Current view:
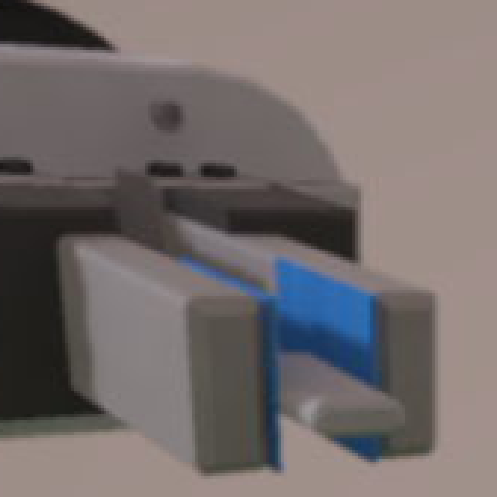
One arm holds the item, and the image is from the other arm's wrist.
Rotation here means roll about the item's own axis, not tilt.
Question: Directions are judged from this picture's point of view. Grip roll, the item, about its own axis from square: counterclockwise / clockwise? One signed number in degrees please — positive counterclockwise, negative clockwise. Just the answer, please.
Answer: -1.3
